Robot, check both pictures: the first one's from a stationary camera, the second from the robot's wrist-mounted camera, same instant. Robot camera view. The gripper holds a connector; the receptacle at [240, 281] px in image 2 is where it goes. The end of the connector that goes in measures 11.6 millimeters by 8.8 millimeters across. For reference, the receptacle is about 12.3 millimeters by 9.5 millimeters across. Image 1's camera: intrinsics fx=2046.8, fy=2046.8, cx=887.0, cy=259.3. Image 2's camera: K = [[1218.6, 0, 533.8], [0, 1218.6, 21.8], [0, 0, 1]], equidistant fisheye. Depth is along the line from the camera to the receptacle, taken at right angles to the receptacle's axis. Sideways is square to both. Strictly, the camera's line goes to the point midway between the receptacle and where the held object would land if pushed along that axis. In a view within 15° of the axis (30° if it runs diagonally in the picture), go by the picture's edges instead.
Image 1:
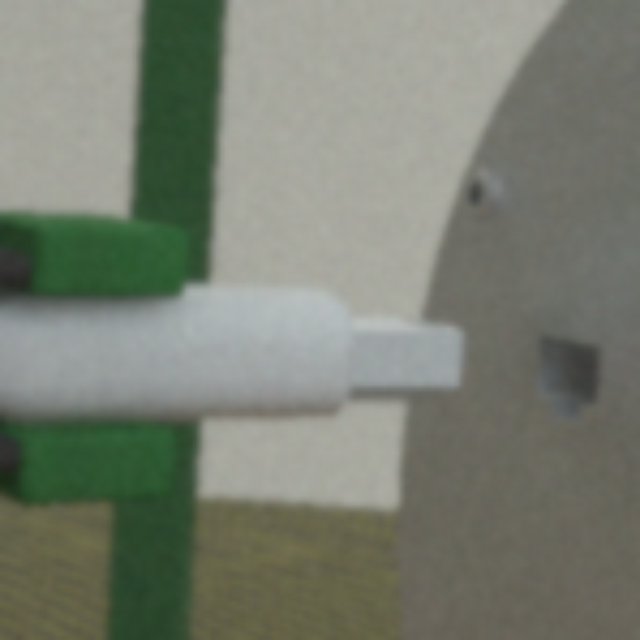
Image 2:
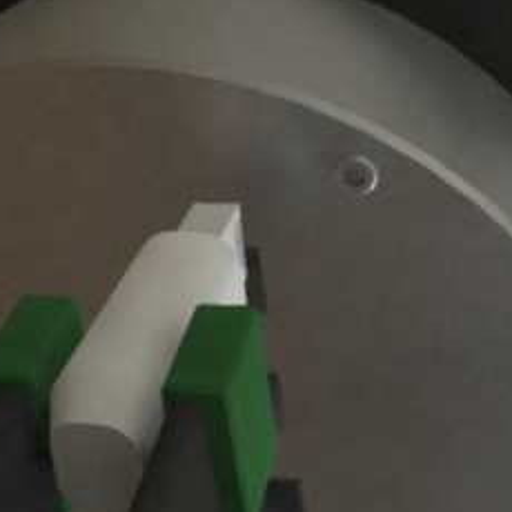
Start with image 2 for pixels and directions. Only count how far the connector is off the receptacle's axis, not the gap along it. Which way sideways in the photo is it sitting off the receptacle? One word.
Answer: left
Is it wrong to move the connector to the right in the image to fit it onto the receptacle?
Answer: No
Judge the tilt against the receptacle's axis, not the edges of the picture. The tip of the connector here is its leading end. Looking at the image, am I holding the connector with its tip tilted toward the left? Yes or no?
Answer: No
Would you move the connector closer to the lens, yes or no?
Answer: No
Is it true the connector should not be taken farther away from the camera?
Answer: No
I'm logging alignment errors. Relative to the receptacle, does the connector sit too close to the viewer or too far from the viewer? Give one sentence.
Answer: It sits too close to the viewer.
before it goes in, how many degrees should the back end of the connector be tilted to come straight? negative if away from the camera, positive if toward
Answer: -4°
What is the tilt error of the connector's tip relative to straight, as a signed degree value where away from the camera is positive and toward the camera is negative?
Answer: +4°
